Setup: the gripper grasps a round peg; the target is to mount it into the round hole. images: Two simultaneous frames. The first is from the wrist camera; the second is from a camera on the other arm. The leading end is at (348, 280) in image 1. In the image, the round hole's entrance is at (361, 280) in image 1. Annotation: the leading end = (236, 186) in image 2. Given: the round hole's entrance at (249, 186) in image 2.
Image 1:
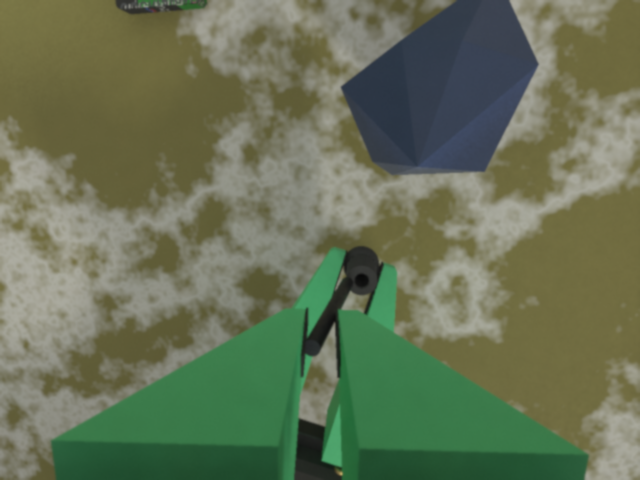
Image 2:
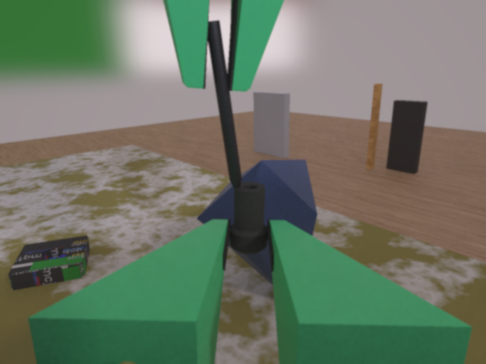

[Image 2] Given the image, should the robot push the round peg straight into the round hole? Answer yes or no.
No. Tilt the round peg's back end 8° right and 2° to the far side, pivoting on its leading end. Shift the round peg 4.5 mm right and 1.3 mm to the far side. Then push it straight in.
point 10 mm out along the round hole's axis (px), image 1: (361, 290)
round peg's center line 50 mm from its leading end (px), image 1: (315, 341)
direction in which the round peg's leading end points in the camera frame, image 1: [0.23, -0.23, 0.95]
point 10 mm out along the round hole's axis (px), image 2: (249, 159)
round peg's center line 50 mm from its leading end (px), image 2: (214, 35)
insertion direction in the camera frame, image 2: [-0.01, 0.95, 0.31]
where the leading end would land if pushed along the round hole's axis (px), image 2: (236, 187)
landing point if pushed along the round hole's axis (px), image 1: (348, 280)
